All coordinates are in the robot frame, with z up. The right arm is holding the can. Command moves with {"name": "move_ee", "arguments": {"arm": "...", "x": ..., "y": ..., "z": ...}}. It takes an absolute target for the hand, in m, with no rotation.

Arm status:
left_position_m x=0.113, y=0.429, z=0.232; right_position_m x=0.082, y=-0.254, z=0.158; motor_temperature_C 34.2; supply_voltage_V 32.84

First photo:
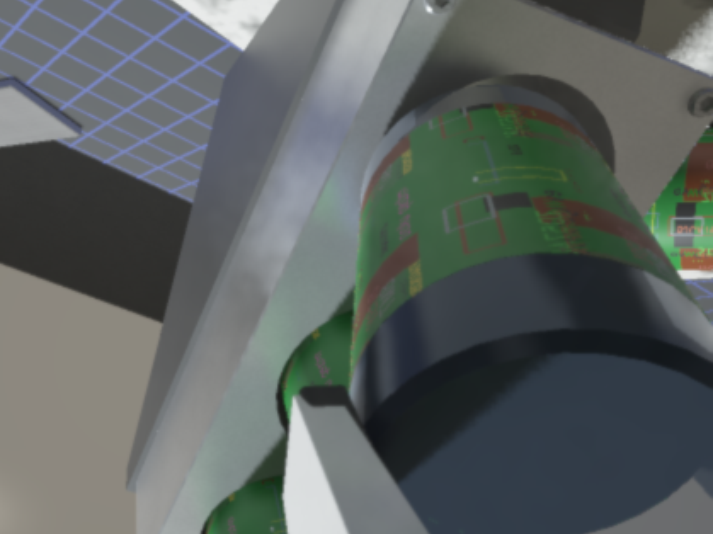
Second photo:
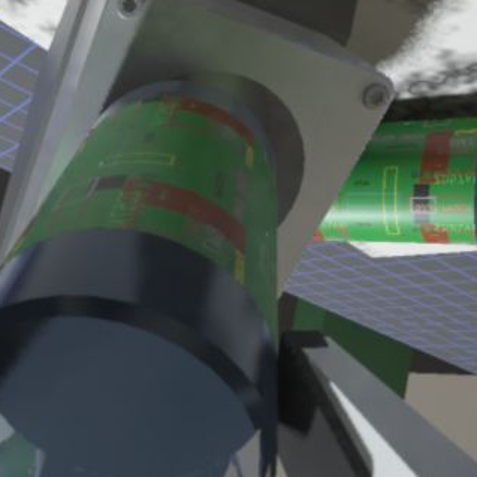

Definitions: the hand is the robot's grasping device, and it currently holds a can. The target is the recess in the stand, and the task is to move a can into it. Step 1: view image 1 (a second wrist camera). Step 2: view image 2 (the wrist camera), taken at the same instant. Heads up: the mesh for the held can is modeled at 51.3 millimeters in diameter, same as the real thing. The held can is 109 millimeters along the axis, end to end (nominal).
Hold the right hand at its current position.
{"name": "move_ee", "arguments": {"arm": "right", "x": 0.082, "y": -0.254, "z": 0.158}}

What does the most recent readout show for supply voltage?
32.84 V
